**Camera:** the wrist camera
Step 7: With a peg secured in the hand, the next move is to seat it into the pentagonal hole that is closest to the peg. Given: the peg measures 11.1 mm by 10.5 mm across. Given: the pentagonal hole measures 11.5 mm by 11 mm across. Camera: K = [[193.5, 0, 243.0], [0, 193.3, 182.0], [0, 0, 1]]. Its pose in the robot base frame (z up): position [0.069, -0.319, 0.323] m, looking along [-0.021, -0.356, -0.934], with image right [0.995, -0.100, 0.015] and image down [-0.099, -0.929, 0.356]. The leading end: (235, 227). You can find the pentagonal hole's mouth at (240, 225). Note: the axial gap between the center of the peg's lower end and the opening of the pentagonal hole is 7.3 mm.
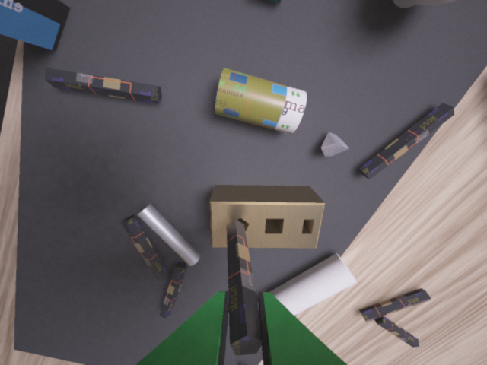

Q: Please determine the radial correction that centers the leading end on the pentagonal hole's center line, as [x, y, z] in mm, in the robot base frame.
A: [2.7, -4.4, 0.0]
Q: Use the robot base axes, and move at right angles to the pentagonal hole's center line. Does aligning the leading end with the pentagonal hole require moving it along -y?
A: yes
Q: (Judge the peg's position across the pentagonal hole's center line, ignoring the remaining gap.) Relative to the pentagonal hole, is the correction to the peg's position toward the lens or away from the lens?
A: Away from the lens
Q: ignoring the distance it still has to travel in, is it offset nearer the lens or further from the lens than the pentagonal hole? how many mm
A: nearer the lens, 4.0 mm
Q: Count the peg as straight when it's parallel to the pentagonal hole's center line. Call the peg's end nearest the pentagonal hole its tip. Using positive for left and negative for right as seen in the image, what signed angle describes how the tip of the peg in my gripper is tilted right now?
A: 5°
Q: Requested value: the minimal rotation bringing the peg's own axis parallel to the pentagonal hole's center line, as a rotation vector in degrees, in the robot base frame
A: [-3, -4, 0]
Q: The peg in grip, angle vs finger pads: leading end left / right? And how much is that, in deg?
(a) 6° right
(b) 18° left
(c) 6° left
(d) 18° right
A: c
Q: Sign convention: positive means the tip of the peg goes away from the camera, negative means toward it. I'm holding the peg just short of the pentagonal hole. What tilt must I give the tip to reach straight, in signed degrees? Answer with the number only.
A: 2
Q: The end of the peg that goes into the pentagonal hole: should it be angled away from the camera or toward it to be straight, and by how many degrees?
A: Away from the camera, 2°
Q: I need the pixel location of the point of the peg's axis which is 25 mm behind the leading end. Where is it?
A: (238, 256)
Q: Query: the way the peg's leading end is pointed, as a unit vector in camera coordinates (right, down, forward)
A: [-0.10, -0.39, 0.92]
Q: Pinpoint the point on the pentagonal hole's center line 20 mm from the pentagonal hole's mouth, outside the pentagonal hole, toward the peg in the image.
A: (240, 245)
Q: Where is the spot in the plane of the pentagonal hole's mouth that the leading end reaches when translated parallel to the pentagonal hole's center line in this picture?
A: (235, 220)
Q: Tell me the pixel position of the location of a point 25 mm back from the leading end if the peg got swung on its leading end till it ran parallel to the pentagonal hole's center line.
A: (234, 255)
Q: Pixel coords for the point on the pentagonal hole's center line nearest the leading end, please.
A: (240, 232)
